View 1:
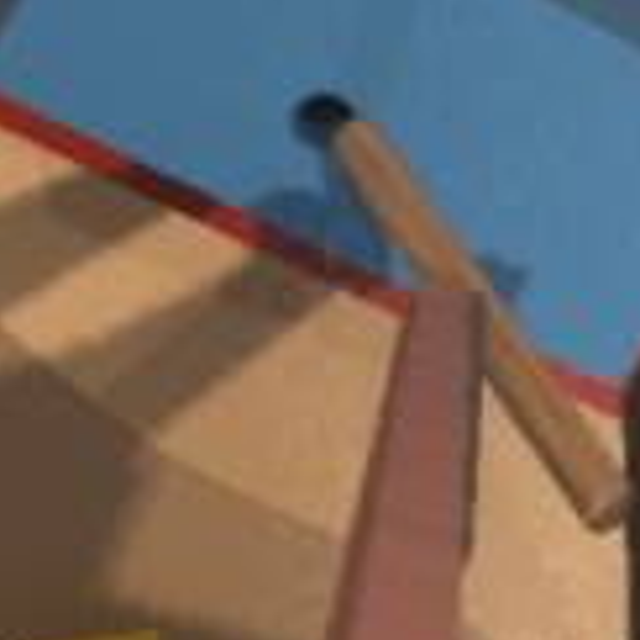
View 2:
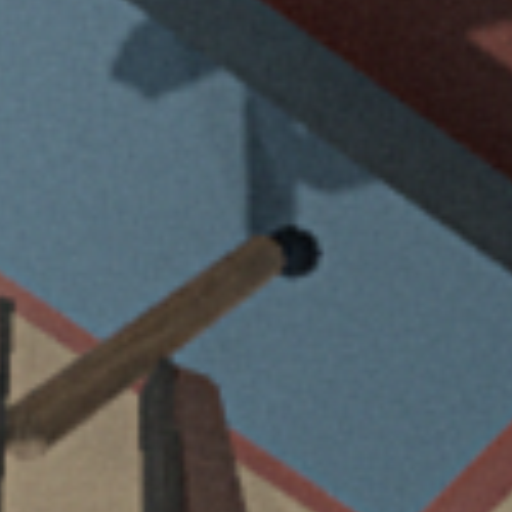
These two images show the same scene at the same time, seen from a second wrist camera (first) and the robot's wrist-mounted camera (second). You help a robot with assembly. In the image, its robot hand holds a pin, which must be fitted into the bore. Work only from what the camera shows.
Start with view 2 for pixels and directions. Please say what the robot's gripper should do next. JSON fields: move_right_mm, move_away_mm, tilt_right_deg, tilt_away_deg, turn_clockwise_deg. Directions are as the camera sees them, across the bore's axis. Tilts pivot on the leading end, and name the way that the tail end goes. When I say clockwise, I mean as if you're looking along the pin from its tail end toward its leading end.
{"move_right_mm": 2.8, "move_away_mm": 0.3, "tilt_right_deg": 21, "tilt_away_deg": 7, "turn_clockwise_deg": 0}
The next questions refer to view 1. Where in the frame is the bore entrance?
(323, 121)
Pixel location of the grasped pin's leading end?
(356, 139)
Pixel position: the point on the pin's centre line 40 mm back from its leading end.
(572, 455)
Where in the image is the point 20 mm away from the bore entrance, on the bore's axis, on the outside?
(334, 254)
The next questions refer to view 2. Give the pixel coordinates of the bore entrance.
(291, 252)
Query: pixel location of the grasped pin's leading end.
(261, 257)
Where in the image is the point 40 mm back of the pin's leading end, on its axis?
(58, 406)
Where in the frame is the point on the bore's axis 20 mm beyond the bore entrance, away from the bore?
(278, 359)
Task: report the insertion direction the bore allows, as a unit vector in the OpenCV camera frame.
[0.13, -0.49, 0.86]
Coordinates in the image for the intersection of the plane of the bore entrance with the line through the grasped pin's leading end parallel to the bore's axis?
(263, 245)
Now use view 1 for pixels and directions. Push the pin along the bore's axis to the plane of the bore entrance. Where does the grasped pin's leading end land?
(355, 124)
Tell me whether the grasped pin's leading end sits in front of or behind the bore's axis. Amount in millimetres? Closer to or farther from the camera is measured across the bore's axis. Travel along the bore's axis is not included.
behind, 1 mm
